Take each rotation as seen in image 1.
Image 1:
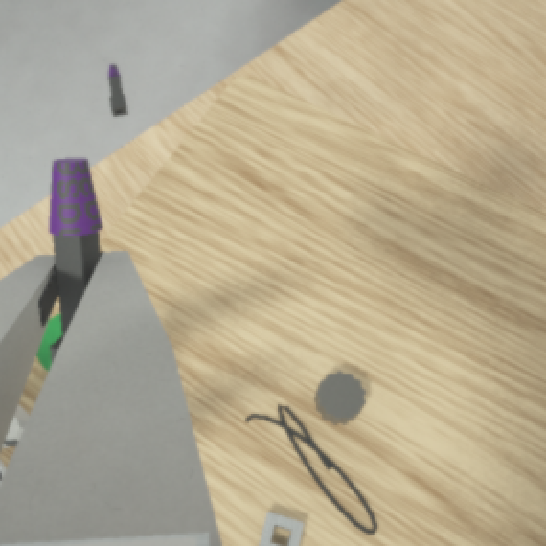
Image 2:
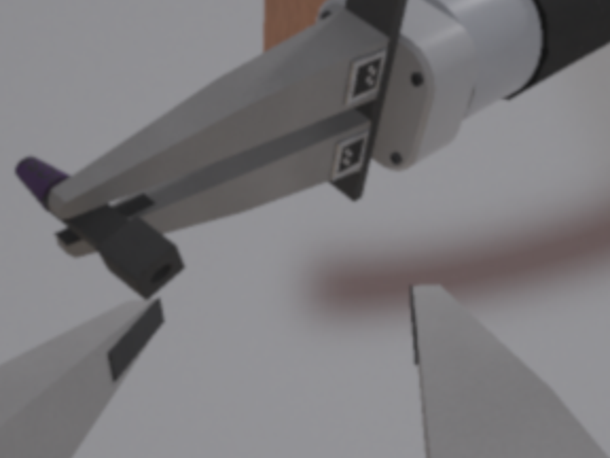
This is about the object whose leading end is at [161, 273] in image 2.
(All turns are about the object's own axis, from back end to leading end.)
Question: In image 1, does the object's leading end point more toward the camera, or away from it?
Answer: Away

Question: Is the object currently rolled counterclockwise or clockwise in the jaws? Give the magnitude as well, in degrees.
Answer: Clockwise, 14 degrees

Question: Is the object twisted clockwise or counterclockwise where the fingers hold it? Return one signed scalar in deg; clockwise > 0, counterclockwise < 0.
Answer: +14
